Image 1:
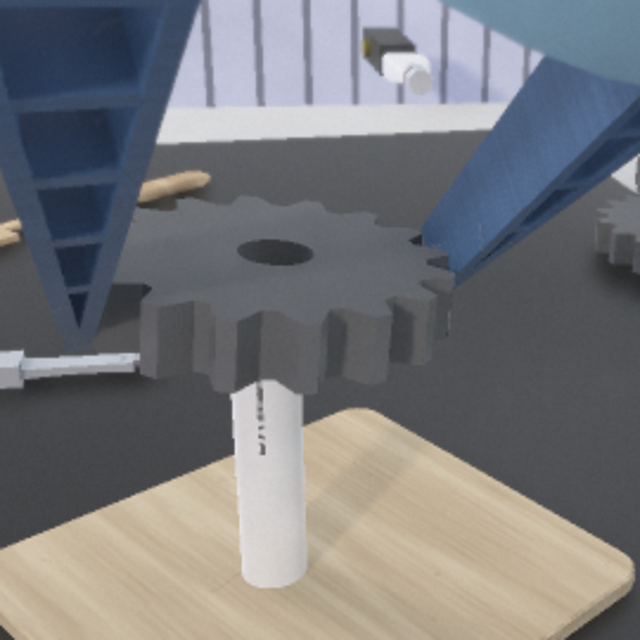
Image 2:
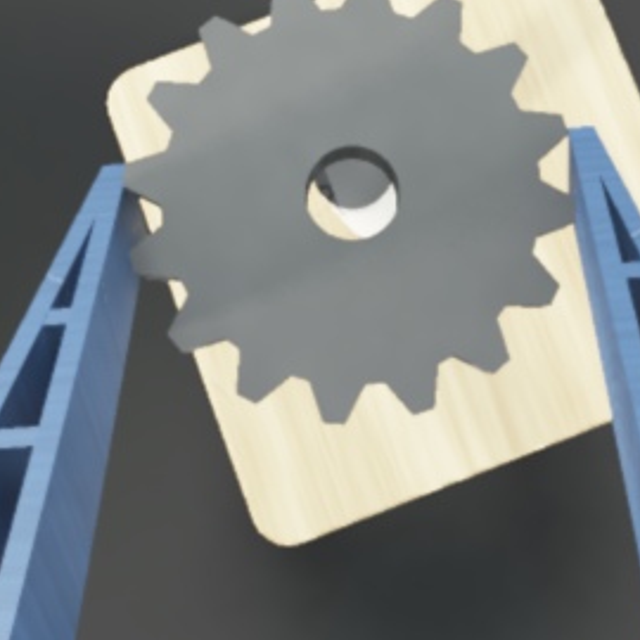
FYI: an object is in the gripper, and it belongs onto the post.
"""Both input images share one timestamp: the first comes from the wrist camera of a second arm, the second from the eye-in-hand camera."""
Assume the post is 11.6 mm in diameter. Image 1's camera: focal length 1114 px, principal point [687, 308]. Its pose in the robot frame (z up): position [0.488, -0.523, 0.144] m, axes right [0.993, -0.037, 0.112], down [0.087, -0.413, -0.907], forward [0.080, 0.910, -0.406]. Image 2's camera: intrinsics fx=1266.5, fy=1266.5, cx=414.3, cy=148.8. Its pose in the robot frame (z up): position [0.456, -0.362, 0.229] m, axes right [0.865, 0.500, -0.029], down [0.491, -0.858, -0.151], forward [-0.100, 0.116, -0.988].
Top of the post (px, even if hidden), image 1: [264, 332]
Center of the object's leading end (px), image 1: [272, 315]
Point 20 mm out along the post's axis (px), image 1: [258, 223]
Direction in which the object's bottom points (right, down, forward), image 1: [-0.18, 0.92, 0.36]
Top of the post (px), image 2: [353, 168]
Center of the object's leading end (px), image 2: [352, 202]
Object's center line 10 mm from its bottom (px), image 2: [352, 193]
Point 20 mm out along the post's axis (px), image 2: [340, 146]
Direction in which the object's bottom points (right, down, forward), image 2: [-0.06, 0.16, 0.99]
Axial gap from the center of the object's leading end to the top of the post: 6 mm
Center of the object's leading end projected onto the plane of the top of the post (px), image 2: [355, 207]
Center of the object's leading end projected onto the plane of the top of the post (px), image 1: [274, 346]
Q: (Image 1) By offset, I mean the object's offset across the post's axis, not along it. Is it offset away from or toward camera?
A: Toward
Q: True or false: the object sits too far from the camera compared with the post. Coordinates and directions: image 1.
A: False
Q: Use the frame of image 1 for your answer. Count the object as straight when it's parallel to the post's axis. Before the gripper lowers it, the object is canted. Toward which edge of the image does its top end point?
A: Right
